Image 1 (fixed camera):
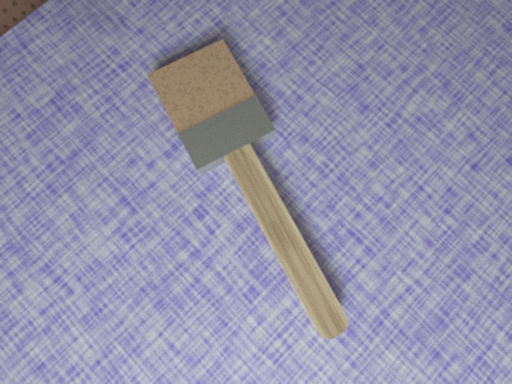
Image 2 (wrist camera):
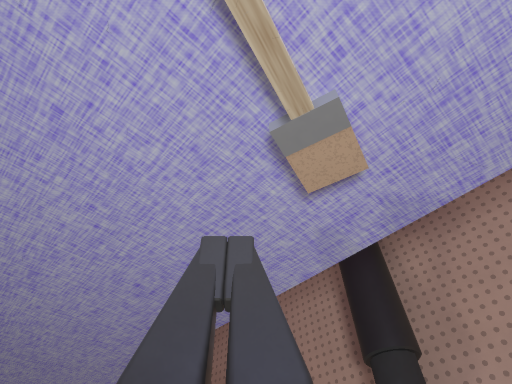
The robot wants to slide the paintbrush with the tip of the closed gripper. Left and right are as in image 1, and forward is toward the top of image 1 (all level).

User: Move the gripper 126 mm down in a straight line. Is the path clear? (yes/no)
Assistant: yes
